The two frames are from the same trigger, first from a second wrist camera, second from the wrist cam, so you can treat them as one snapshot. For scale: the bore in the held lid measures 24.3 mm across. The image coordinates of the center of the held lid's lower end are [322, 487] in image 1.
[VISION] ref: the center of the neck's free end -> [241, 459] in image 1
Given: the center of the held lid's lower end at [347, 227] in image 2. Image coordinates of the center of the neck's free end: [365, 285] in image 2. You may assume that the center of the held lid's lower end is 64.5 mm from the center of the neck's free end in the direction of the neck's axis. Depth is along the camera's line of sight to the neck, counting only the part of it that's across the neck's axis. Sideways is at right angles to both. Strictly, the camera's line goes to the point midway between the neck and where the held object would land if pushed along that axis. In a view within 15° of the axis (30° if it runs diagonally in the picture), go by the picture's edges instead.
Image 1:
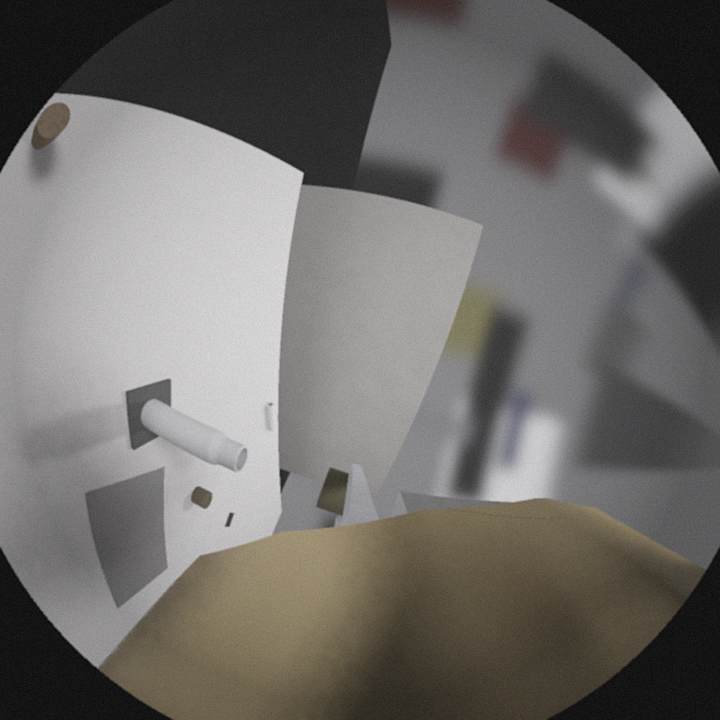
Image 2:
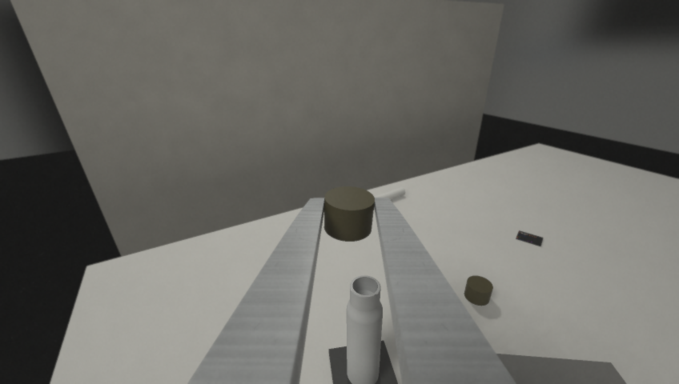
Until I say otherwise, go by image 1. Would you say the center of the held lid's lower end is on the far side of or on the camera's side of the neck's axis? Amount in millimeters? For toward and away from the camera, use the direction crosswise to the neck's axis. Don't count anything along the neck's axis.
24.9 mm to the camera's side
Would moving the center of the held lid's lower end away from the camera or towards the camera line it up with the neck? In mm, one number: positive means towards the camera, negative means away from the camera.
-24.9
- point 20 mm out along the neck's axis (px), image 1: [265, 468]
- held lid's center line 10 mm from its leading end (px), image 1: [338, 492]
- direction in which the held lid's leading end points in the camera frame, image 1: [-0.95, -0.31, 0.05]
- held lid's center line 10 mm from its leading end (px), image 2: [348, 212]
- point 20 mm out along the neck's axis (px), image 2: [365, 264]
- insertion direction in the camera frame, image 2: [0.02, 0.89, 0.45]
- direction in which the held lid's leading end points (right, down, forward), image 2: [-0.04, 0.89, 0.46]
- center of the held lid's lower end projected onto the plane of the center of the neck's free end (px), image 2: [348, 309]
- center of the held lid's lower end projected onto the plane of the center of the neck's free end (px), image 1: [229, 453]
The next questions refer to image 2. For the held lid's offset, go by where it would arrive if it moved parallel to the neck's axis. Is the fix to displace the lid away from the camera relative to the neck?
Yes
